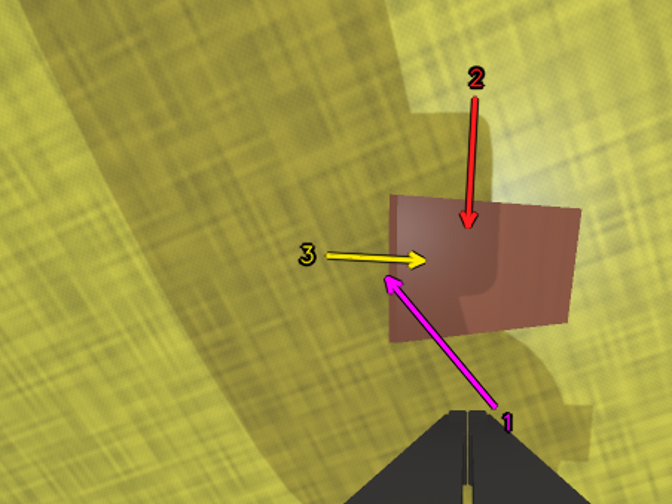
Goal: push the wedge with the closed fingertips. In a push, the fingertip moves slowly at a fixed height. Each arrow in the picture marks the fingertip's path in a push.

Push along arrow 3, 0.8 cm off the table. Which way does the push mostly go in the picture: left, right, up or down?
right

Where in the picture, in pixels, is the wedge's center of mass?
(467, 265)

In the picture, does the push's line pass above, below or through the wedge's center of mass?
Through it

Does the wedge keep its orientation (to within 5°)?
Yes
